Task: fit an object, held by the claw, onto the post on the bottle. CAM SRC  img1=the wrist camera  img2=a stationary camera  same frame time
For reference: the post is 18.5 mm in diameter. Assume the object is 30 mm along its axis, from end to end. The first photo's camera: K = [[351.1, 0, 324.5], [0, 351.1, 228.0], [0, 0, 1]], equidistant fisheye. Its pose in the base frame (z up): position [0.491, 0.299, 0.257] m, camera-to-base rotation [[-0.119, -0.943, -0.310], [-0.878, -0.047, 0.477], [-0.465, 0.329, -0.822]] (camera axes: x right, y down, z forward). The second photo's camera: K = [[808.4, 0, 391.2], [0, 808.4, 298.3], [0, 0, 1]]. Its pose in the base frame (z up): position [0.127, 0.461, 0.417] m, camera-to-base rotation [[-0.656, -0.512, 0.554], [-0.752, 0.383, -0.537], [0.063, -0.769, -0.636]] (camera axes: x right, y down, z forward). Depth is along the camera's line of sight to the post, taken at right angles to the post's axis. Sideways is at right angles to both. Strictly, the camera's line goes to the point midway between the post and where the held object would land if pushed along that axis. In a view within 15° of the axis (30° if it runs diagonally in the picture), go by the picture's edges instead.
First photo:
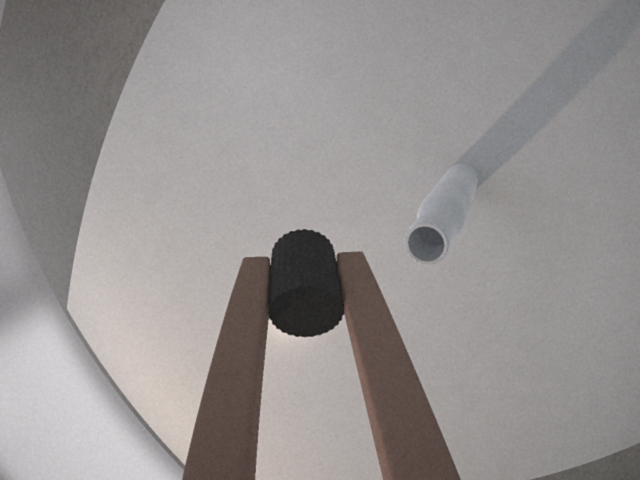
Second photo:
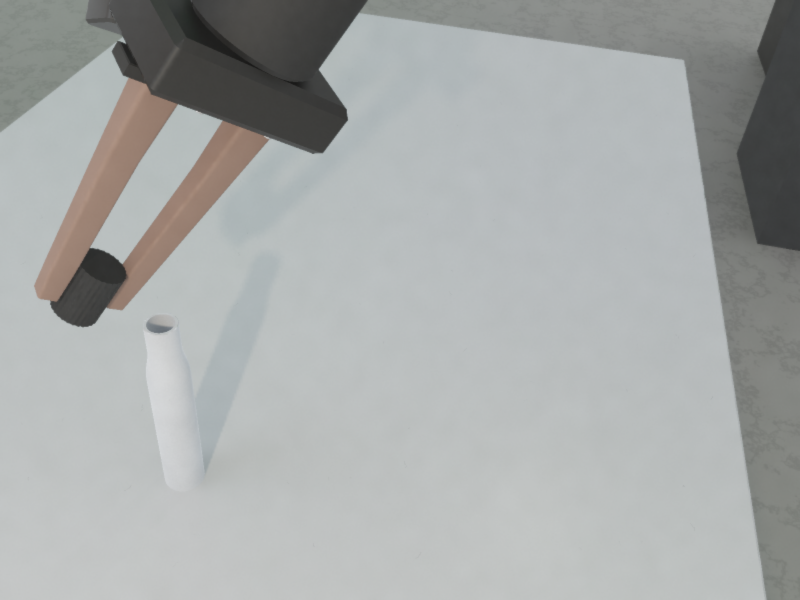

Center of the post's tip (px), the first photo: (426, 244)
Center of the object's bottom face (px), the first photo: (303, 255)
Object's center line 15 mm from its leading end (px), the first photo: (304, 282)
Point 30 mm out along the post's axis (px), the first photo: (406, 277)
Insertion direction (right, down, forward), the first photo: [0.46, -0.33, 0.82]
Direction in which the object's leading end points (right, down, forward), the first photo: [-0.08, -0.56, 0.83]
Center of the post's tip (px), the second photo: (160, 323)
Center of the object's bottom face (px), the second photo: (74, 308)
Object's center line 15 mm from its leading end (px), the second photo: (88, 287)
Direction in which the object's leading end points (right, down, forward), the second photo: [-0.61, 0.68, 0.41]
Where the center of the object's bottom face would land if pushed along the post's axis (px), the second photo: (84, 351)
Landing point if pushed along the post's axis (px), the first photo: (335, 230)
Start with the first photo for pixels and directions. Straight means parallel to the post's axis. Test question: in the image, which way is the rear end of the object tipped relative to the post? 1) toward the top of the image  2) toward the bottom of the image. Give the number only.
2
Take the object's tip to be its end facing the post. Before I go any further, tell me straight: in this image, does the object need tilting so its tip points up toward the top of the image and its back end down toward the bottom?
No
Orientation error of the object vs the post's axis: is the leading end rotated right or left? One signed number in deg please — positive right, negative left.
-32
